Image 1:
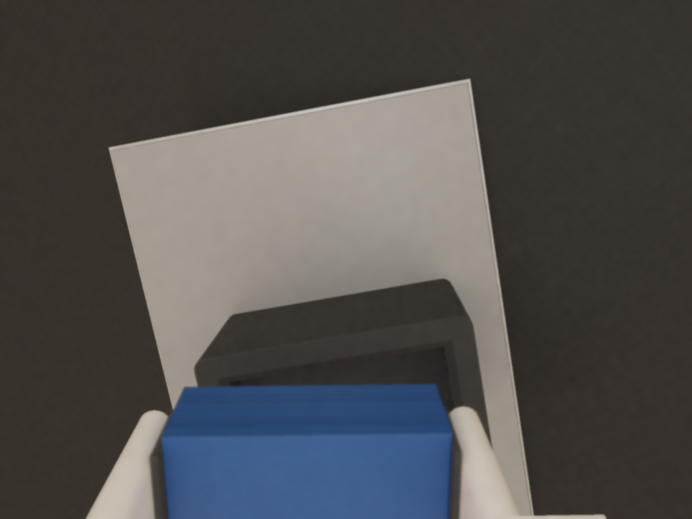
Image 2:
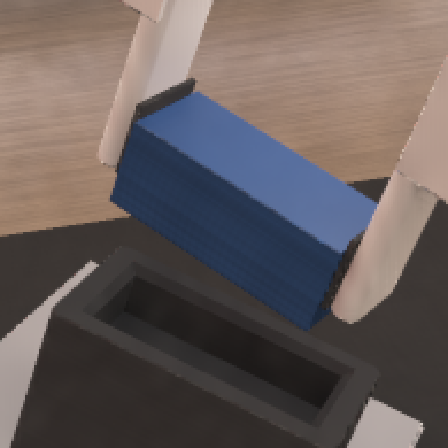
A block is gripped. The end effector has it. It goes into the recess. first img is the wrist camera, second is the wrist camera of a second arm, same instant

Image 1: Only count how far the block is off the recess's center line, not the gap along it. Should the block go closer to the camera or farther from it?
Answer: Farther
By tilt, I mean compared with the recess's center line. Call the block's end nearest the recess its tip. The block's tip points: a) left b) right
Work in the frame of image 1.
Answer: a
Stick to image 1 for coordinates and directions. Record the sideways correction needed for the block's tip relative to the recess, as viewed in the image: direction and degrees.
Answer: Right, 3°
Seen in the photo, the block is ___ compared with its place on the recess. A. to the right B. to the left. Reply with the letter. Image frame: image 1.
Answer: B
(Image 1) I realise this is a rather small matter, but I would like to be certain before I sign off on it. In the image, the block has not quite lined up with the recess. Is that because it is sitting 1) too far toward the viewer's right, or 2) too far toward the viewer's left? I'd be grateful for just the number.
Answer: 2
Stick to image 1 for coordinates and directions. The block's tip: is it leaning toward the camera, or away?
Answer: toward
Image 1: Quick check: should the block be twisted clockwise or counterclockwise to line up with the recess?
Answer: counterclockwise
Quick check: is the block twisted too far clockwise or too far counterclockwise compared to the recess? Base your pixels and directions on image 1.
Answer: clockwise
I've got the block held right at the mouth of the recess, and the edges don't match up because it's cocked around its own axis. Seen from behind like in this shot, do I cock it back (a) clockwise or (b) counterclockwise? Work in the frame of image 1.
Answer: b
